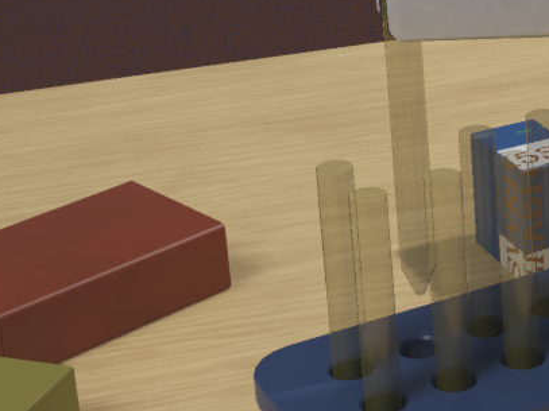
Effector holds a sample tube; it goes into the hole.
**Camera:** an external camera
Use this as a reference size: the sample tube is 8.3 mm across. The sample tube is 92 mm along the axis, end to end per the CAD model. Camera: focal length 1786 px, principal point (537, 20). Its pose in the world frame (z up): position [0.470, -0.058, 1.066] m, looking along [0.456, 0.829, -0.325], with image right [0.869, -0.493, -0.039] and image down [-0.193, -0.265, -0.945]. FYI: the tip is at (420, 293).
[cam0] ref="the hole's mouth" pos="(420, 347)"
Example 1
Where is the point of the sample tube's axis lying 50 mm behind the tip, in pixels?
(406, 94)
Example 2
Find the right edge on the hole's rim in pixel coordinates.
(440, 345)
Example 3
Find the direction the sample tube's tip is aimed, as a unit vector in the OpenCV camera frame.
[0.04, 0.94, 0.32]
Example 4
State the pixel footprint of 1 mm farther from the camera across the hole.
2.1
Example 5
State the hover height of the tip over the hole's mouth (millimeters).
14.1 mm
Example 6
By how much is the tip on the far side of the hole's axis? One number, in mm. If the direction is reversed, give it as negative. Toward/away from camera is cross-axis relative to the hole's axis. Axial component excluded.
+0.1
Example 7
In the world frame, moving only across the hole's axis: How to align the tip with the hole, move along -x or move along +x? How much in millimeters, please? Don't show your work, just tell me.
-x, 0.8 mm
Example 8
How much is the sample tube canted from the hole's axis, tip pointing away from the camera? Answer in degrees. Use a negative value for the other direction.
0
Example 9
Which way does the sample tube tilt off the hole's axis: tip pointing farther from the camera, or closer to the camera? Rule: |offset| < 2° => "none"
none
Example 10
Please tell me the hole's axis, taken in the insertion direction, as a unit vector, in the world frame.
[0.00, 0.00, -1.00]
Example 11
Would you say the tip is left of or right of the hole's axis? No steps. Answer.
right
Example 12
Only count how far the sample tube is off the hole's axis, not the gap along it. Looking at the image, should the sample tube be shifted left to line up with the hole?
Yes
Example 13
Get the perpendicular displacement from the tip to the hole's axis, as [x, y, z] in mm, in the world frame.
[-0.8, 0.3, 0.0]
